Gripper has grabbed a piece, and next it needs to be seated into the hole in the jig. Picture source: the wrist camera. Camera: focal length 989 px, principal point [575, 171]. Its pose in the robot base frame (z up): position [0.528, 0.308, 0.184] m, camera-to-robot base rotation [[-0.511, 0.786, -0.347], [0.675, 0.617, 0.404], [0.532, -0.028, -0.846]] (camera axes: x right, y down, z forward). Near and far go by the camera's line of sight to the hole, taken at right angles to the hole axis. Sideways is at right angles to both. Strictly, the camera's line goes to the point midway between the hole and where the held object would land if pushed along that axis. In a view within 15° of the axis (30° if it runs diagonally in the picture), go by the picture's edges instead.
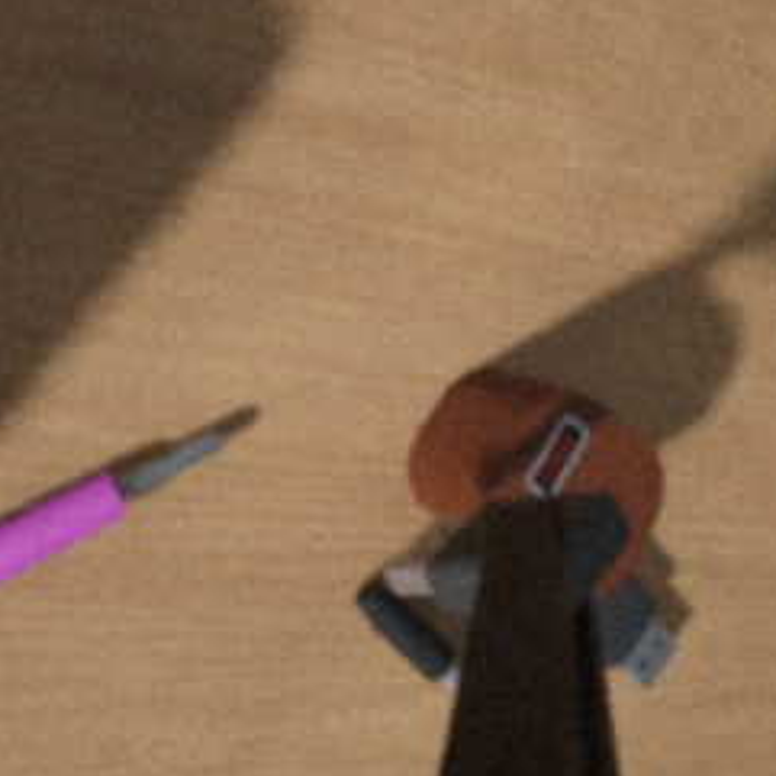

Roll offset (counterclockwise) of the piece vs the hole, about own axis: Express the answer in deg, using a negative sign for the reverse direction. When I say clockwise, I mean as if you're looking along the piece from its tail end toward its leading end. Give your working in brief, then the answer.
Across its leading end, its midline runs from [408, 543] to [421, 569]
Matched to the hole, that would run from [404, 549] to [425, 563]
So it's rolled about 28° clockwise
Answer: -28
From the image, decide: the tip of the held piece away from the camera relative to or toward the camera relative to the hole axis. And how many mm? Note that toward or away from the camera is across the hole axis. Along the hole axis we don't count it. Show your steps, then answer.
Leading end at [415, 556], hole at [558, 457]
Gap along the axis ≈ 8.5 mm
Pushed straight in, it lands at [394, 540]
Its miss has a component of 106.1 px toward the camera
Scale that way ≈ 5.1 px/mm
Offset = 106.1 / 5.1 = 20.8 mm
Answer: 20.8 mm toward
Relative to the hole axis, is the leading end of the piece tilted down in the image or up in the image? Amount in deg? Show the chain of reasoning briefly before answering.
Leading end at [415, 556]
30 mm back along its center line: [556, 550]
If it were straight, that would be at [508, 627]
The difference has a component of 89.8 px up in the image
At about 8.21 px/mm, that's 89.8 / 8.21 = 10.9 mm
Its tail end leans asin(10.9 / 30) = 21° that way, so its leading end points down in the image
Answer: 21° down
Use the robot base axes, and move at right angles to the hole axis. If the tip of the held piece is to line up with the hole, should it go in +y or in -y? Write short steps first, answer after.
Move down in the image ≈ -24.3 mm, along [1.00, 0.07, 0.00]
Move away from the camera ≈ 20.8 mm, along [-0.07, 1.00, 0.00]
y: -24.3 × 0.07 + 20.8 × 1.0 = 19.1 mm
Answer: +y
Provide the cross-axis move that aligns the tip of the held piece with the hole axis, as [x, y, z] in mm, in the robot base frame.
[-25.8, 19.0, 0.0]
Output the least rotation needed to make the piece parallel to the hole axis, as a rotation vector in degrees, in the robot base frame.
[4, 22, 0]
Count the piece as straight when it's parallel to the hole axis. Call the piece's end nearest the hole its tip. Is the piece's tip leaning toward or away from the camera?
It's leaning toward the camera.
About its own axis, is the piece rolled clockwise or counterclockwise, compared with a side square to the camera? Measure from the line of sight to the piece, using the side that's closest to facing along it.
counterclockwise
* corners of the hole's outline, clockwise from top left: [567, 420], [584, 433], [549, 494], [530, 481]
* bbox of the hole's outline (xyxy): [530, 420, 584, 494]
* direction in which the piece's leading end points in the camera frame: [-0.73, 0.27, 0.62]
